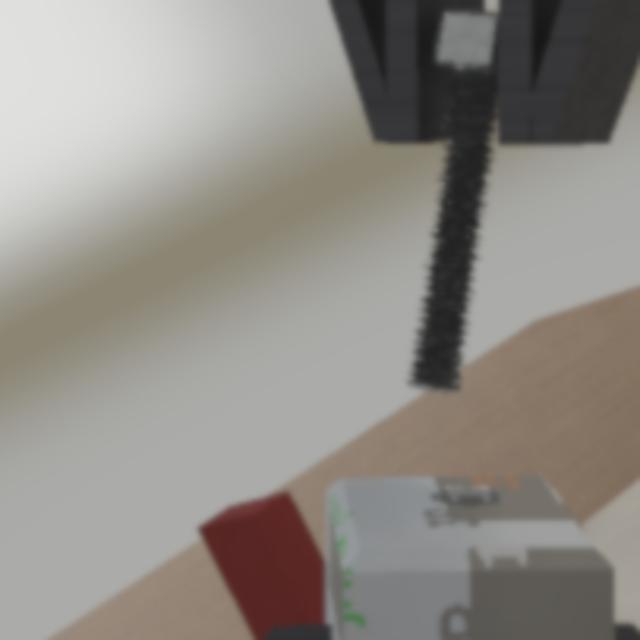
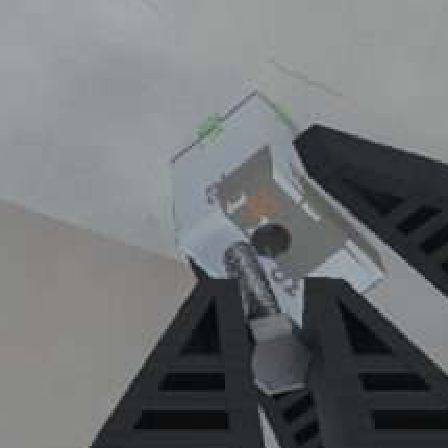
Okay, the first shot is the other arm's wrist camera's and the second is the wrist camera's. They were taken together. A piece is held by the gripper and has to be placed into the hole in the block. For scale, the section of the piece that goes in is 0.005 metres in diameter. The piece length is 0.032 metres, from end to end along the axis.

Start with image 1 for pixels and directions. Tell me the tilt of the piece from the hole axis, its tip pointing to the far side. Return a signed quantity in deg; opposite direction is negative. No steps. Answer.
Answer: -5

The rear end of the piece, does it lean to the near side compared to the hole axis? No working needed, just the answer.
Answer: No

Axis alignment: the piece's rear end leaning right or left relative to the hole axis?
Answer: Right

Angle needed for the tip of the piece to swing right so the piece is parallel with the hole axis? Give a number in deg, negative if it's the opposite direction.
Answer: 8

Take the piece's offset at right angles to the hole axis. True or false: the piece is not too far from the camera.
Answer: False

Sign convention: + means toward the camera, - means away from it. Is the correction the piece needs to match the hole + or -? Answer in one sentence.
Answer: The correction is +.

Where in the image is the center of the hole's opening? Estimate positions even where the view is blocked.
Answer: (467, 497)

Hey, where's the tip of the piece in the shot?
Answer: (433, 389)

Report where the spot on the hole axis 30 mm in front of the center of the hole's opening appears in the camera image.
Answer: (469, 129)

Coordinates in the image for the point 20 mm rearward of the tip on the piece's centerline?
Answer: (468, 154)

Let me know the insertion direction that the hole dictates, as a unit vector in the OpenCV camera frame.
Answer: [0.01, 0.99, 0.13]

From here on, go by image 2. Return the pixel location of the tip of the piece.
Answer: (239, 256)

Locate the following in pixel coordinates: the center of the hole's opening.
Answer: (270, 241)

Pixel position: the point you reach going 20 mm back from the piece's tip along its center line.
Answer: (263, 319)

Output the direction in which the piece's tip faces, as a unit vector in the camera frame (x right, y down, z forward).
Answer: [-0.05, -0.24, 0.97]

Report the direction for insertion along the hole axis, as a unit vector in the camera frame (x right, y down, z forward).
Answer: [0.02, -0.38, 0.92]

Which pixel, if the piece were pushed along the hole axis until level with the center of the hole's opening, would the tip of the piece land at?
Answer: (235, 227)

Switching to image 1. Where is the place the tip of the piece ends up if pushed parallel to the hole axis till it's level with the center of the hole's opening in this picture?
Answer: (433, 482)

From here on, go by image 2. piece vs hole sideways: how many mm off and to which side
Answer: 4.8 mm, left

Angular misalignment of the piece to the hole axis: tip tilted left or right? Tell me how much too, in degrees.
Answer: Left, 5°
